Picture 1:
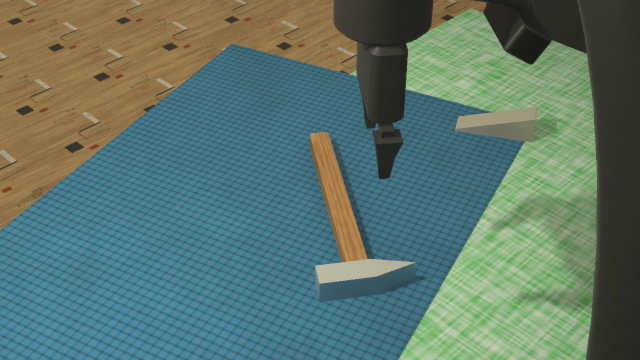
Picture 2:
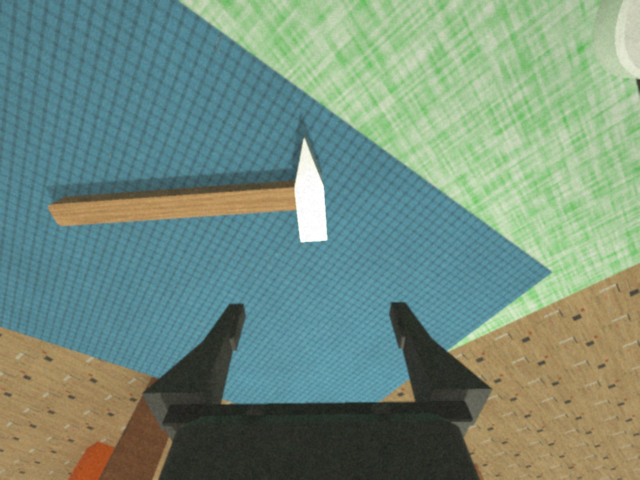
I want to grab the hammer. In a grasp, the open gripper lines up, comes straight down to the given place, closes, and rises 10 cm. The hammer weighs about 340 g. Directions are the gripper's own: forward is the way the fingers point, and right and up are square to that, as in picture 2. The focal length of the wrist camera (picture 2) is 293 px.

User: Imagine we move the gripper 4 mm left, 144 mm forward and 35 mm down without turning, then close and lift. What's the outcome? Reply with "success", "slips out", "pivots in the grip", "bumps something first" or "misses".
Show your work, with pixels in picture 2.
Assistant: Open fingertips: [278, 222] and [346, 222]
Their height above the table: 13 mm
Way in: clear.
The fingers overlap it by 11 mm from their tips.
Width at the pads: 23 mm
Once gripped, the pads press on it head-on.
Weight: about 340 g
Center of mass: [292, 199], 28 mm horizontally from the middle of where it's gripped
The pads can hold that.
Answer: success
